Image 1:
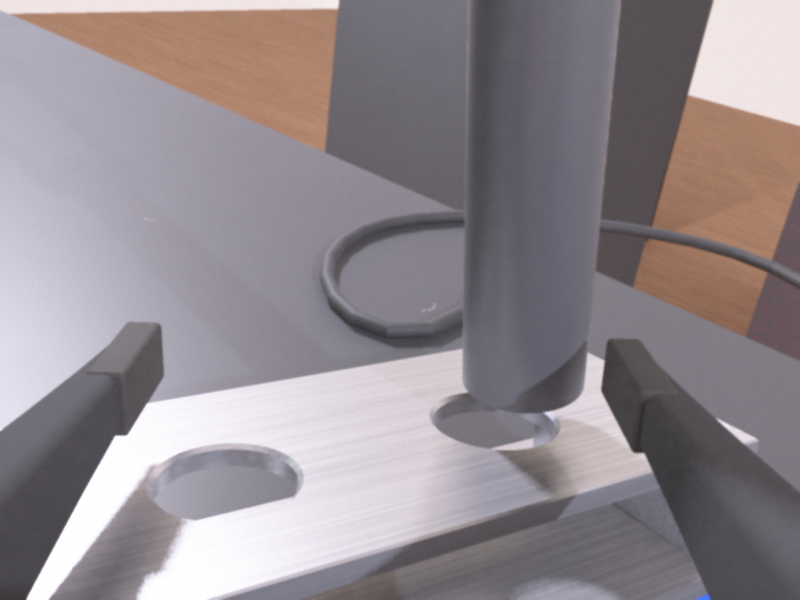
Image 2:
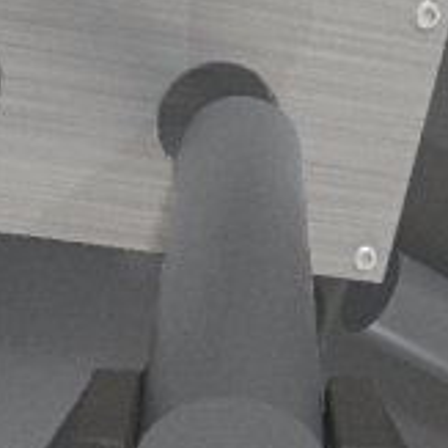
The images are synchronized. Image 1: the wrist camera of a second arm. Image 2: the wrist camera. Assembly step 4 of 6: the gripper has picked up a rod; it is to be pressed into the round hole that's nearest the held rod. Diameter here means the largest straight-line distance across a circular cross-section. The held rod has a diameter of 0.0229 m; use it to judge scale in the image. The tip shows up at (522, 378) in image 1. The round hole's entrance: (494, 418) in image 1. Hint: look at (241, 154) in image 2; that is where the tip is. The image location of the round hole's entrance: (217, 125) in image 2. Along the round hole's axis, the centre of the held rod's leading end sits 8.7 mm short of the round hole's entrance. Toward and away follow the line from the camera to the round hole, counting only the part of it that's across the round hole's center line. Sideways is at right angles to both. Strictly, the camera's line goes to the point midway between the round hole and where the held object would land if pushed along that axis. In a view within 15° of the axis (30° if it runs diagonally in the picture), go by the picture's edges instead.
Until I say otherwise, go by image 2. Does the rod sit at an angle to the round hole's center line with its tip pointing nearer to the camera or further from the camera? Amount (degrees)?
0 degrees
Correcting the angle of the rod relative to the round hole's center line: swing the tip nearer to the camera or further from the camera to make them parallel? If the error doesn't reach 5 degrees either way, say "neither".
neither
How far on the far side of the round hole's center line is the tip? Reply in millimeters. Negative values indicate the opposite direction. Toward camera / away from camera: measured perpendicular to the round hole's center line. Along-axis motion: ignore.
4.3
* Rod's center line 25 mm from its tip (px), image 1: (529, 257)
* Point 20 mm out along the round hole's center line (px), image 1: (503, 320)
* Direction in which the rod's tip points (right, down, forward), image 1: [0.02, 0.88, 0.47]
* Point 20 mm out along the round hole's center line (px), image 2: (232, 156)
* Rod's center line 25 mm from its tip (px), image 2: (239, 208)
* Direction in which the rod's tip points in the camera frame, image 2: [0.01, -0.50, 0.86]
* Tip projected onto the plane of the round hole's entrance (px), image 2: (234, 141)
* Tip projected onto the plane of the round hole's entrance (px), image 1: (518, 420)
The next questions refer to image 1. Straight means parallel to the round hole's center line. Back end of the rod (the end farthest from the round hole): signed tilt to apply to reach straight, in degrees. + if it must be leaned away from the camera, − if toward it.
10°
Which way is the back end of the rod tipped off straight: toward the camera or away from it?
The back end is tipped toward the camera.
